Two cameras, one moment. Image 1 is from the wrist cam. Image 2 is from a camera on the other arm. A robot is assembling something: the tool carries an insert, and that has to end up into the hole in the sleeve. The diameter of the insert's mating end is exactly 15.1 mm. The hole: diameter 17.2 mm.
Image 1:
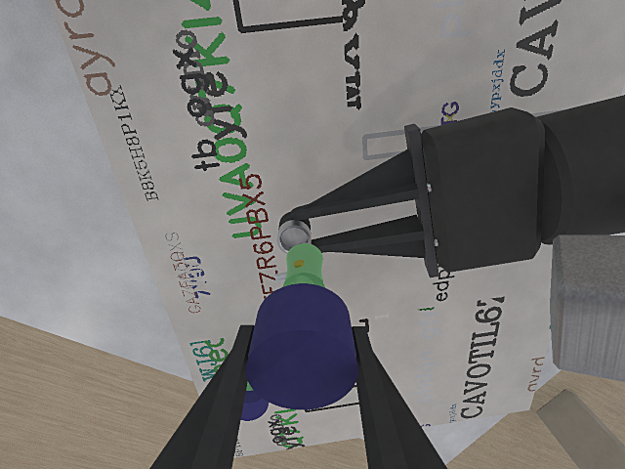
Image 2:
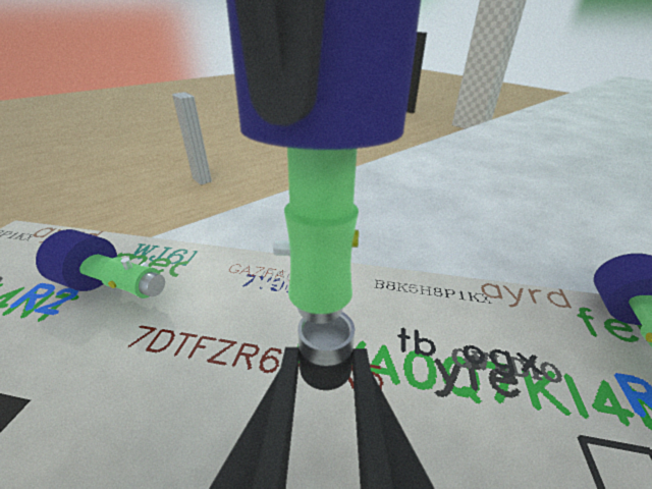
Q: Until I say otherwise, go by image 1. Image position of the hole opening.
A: (294, 240)
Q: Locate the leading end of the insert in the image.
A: (304, 253)
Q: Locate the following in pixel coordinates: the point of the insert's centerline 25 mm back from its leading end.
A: (304, 277)
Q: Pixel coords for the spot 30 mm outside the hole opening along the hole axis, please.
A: (293, 266)
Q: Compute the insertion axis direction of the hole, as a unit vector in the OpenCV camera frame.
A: [-0.03, -0.44, 0.90]
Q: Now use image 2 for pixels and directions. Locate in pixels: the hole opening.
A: (326, 327)
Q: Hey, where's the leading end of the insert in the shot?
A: (320, 307)
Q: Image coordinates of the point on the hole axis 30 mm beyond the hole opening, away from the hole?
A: (327, 261)
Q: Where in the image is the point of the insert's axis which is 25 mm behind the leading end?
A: (321, 243)
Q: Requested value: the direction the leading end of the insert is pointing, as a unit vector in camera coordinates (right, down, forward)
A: [-0.02, 0.86, 0.52]
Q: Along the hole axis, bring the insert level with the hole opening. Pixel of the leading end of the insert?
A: (320, 340)
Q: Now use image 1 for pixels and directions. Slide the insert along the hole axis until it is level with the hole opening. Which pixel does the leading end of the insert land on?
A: (304, 241)
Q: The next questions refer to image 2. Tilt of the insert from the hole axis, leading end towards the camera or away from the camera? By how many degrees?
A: 1° towards
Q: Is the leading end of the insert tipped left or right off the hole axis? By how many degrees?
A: 0°
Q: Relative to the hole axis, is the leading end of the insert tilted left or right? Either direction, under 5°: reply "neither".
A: neither
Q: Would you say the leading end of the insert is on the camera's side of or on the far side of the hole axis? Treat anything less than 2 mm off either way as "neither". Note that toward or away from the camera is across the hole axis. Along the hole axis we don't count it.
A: camera's side
